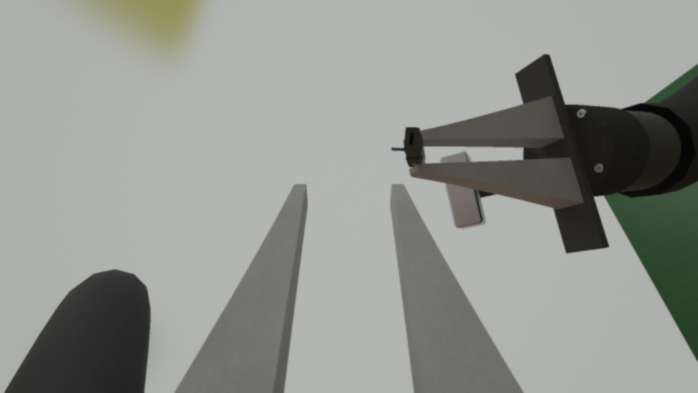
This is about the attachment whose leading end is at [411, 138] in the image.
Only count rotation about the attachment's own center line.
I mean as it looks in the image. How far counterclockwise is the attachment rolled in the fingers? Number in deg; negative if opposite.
-17
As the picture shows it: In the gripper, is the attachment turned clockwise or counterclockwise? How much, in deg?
17 degrees clockwise
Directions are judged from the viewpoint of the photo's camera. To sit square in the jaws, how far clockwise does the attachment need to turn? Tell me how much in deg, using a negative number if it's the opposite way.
-17
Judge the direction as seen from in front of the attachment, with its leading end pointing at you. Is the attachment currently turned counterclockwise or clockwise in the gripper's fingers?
clockwise
